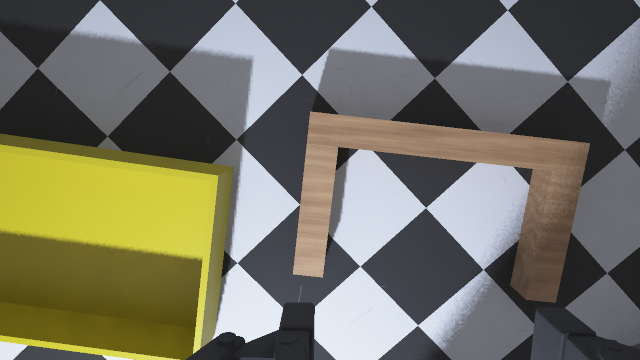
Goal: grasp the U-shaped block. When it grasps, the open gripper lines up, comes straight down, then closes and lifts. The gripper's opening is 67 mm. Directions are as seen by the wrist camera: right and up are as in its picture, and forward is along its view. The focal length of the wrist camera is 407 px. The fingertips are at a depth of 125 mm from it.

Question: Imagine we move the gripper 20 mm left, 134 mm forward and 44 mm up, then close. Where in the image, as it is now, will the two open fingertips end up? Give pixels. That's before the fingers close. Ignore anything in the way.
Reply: (286, 184) and (391, 186)

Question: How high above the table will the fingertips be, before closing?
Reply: 10 mm

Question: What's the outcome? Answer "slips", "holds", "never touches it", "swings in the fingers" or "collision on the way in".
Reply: holds

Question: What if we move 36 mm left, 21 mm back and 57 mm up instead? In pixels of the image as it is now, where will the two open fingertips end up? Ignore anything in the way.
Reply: (172, 139) and (434, 144)

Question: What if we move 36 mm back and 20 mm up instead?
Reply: (312, 300) and (617, 306)

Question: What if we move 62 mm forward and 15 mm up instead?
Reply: (316, 248) and (461, 251)
